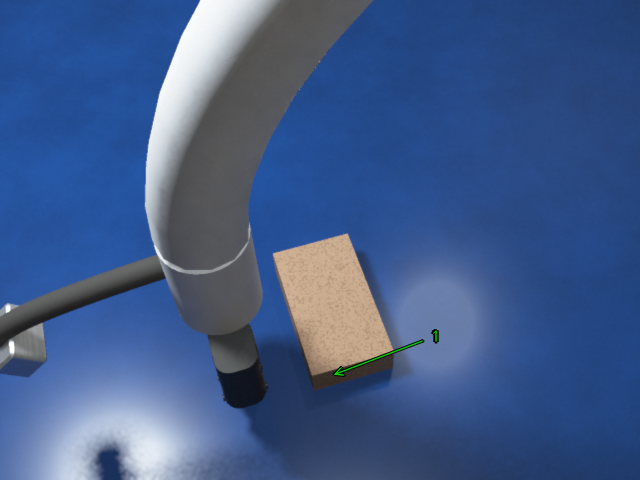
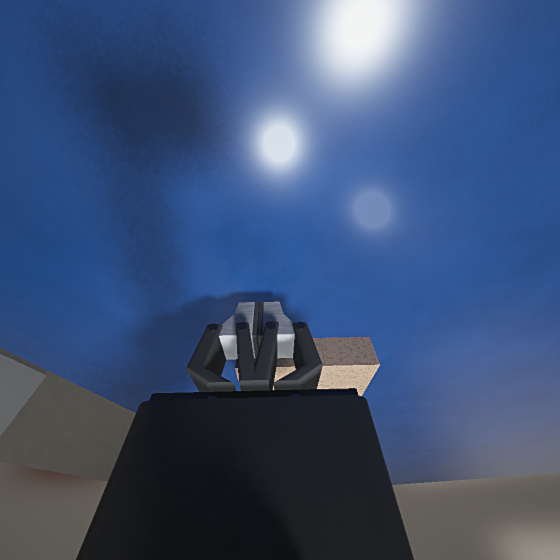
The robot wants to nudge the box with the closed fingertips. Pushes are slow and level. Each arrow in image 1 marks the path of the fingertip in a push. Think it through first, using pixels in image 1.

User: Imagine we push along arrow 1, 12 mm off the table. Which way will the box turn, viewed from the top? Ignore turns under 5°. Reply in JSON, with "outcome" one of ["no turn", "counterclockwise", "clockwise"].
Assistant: Center of mass: (331, 309)
Path: (422, 341) to (334, 374)
Looking along the push, its line passes 50 mm left of the center of mass.
Pushing on the left turns it clockwise.
Answer: {"outcome": "clockwise"}
